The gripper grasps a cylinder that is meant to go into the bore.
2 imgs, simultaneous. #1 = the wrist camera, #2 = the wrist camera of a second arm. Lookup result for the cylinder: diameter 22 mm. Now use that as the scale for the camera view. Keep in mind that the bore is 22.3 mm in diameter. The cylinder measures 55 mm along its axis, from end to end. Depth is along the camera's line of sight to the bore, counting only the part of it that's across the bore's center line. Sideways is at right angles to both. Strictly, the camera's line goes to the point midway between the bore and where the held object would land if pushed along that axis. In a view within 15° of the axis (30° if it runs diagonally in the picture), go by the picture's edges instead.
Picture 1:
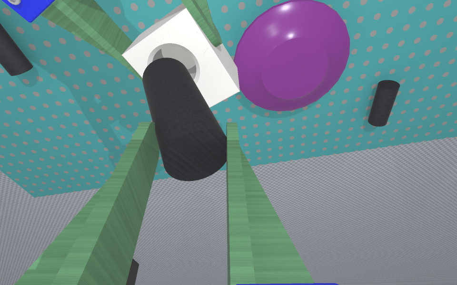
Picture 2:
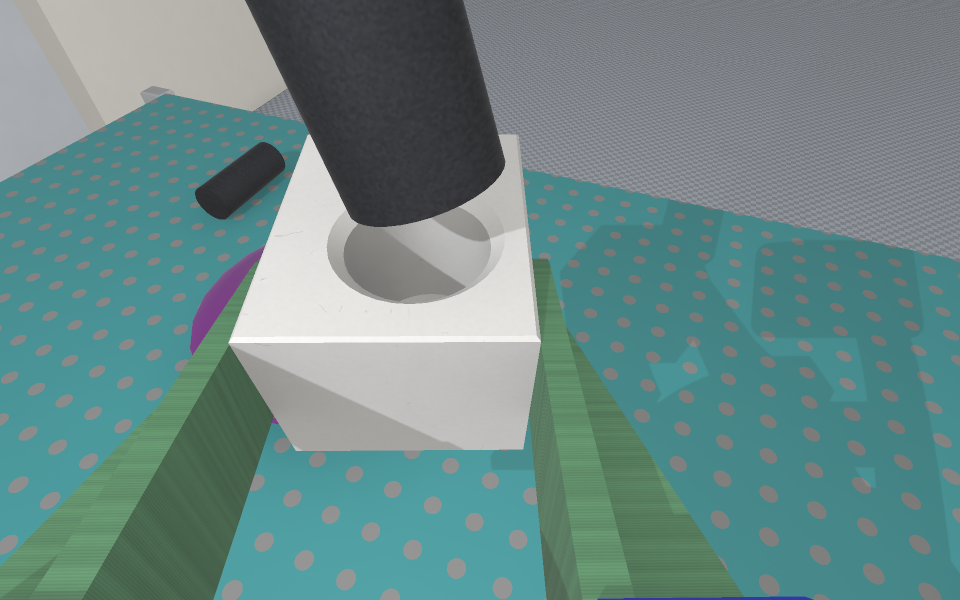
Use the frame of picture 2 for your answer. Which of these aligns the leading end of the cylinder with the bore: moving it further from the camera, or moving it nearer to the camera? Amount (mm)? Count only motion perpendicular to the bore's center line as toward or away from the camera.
Further, 0.5 mm
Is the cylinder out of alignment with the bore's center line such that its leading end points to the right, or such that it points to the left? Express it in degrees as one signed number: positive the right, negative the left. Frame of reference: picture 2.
14.2
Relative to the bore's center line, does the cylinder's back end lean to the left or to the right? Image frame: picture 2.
Left
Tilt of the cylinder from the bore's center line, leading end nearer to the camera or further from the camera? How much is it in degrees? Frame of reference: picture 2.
Nearer, 14.7 degrees
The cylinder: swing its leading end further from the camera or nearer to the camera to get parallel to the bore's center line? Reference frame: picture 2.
Further
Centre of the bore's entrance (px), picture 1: [173, 69]
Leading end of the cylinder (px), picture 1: [166, 80]
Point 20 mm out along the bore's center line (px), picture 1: [166, 88]
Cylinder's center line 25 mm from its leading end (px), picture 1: [178, 108]
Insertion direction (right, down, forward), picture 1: [-0.02, -0.64, 0.77]
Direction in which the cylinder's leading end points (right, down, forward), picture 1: [-0.36, -0.63, 0.69]
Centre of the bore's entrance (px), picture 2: [416, 236]
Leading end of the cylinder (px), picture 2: [425, 182]
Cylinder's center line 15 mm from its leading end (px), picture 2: [382, 66]
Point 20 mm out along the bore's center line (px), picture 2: [402, 111]
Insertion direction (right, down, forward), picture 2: [-0.01, 0.65, 0.76]
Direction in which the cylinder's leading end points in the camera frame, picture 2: [0.27, 0.77, 0.58]
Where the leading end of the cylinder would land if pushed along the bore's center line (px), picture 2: [430, 237]
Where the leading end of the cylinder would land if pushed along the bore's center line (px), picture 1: [170, 71]
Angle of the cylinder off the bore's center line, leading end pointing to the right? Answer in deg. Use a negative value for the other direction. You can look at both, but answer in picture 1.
-18.9
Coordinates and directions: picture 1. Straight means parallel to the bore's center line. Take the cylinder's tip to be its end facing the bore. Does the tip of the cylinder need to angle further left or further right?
Further right
